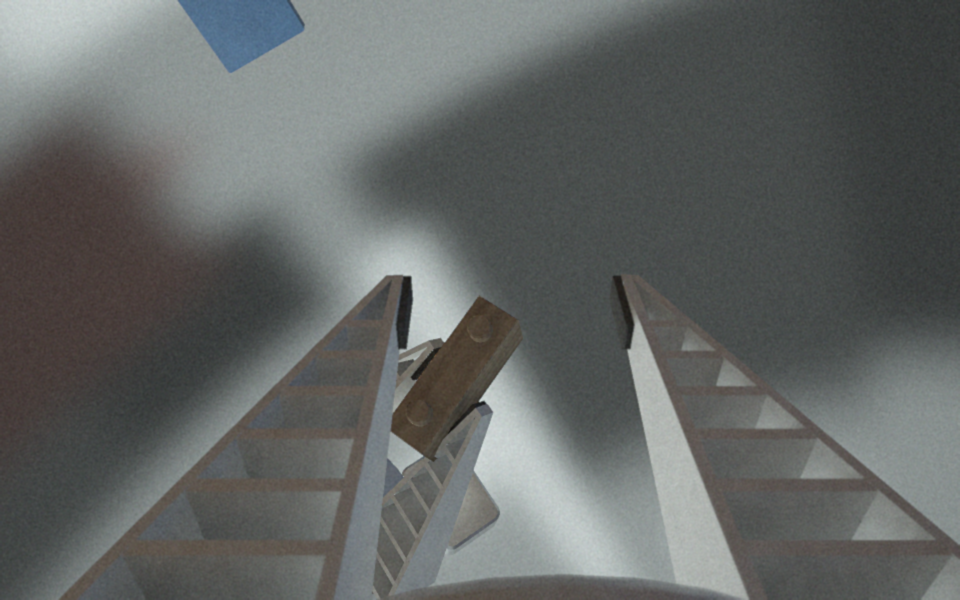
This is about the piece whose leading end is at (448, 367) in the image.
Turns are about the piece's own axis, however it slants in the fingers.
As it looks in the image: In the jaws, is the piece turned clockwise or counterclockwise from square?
counterclockwise
